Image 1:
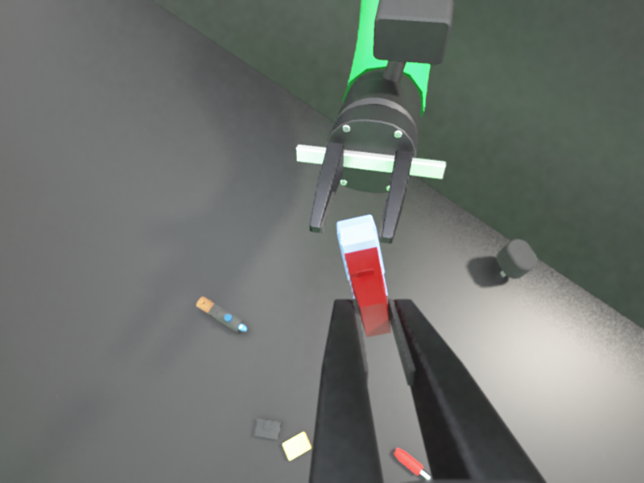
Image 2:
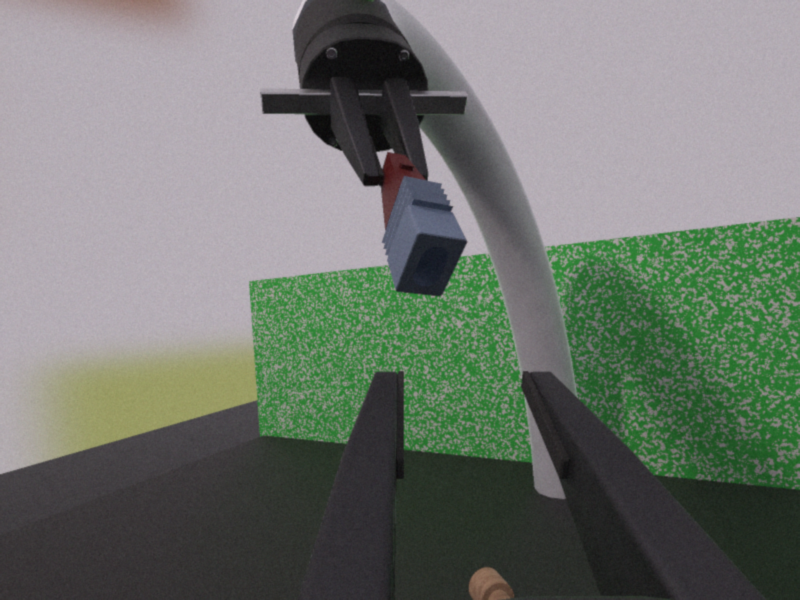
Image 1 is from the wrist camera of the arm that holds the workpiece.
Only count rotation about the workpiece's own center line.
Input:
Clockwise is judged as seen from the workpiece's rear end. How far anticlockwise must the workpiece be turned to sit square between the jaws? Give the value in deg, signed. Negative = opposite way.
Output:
-13

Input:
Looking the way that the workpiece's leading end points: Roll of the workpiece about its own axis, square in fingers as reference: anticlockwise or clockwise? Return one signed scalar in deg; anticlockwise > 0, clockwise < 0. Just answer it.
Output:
13

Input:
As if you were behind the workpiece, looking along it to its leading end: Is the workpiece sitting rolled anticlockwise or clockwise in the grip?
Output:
anticlockwise

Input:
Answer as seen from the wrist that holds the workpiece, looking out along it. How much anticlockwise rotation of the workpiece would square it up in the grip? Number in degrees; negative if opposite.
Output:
-13
